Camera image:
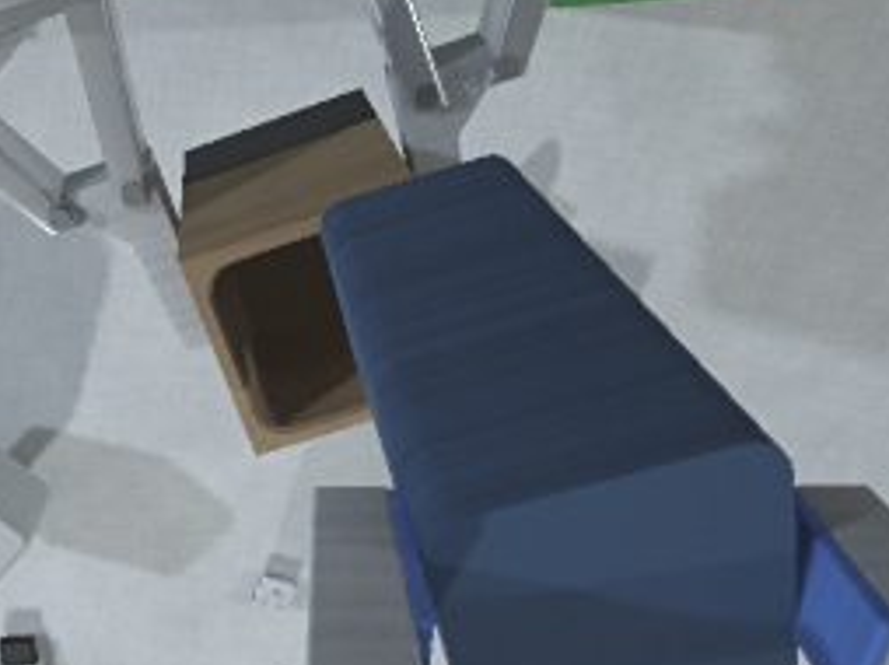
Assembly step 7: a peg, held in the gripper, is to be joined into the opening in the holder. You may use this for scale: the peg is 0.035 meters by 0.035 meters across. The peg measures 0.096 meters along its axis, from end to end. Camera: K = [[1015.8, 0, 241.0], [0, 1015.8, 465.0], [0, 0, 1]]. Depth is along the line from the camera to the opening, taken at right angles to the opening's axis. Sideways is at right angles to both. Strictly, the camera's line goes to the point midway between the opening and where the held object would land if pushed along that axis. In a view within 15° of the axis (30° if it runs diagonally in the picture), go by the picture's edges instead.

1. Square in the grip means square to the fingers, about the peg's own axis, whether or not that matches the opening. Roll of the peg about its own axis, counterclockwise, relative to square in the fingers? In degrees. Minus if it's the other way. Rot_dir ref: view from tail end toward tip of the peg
17
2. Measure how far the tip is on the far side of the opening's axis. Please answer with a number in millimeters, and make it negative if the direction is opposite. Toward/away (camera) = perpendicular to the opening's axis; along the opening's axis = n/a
-4
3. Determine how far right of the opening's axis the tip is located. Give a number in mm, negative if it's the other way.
21
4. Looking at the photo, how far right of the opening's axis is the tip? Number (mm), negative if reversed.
21
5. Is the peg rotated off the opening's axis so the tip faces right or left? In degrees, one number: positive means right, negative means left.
-1
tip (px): (431, 270)
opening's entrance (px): (329, 329)
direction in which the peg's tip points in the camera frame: [-0.04, -0.53, 0.85]
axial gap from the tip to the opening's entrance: 1 mm
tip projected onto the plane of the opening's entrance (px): (430, 267)
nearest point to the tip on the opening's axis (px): (330, 332)
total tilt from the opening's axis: 1°
